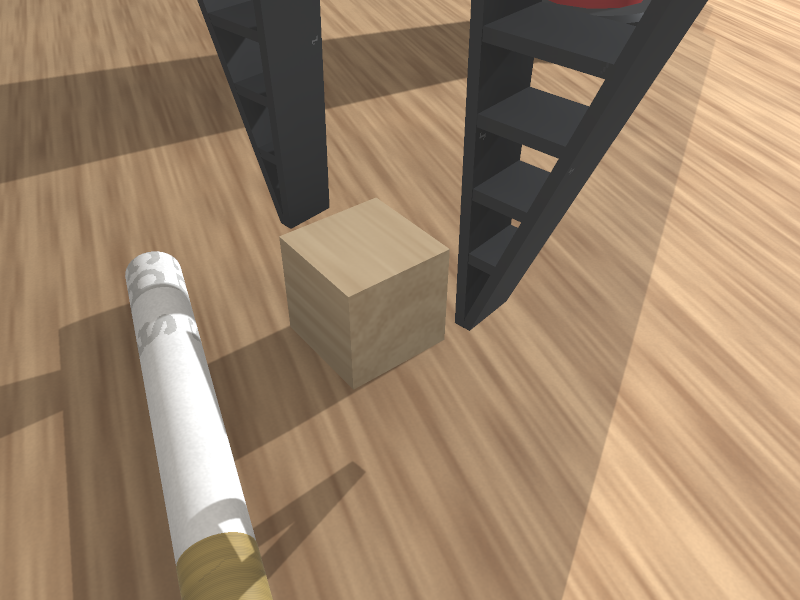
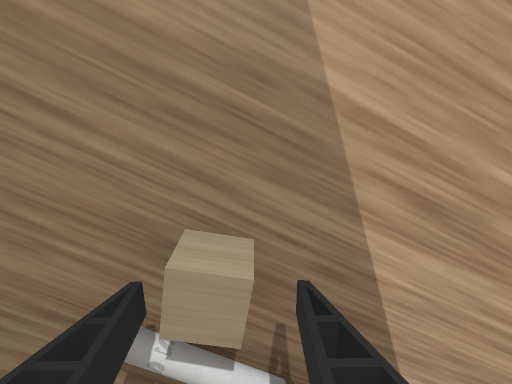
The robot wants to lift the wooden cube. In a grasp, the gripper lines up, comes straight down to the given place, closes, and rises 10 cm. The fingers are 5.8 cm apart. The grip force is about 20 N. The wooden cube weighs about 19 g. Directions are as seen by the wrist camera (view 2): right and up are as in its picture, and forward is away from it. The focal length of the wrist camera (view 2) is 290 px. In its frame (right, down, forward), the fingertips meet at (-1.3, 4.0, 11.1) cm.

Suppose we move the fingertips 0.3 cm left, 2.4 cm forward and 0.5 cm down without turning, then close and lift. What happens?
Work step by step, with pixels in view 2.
Open fingertips: (158, 289) and (283, 287)
Their height above the table: 0.6 cm
Way in: clear.
The fingers overlap it by 2.6 cm from their tips.
Width at the pads: 3.2 cm
Once gripped, the pads press on it head-on.
Weight: about 19 g
Center of mass: (210, 284), 1.1 cm horizontally from the middle of where it's gripped
The pads can hold that.
Answer: It's held firmly, and lifts cleanly.

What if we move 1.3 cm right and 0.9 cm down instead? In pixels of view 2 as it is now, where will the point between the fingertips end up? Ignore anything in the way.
(253, 321)
